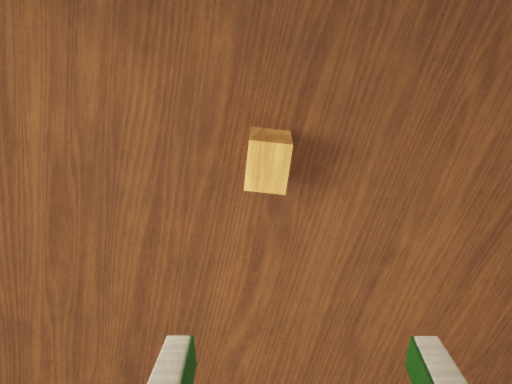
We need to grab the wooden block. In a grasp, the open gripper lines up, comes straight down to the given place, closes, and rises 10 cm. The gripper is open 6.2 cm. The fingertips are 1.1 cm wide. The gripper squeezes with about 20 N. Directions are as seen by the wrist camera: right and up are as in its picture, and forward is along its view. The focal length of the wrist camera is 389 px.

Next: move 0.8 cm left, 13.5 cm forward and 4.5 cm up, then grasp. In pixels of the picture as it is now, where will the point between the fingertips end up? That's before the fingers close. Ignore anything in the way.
(263, 195)

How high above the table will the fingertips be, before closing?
2.9 cm

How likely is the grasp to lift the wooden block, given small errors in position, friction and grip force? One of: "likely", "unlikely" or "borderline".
borderline
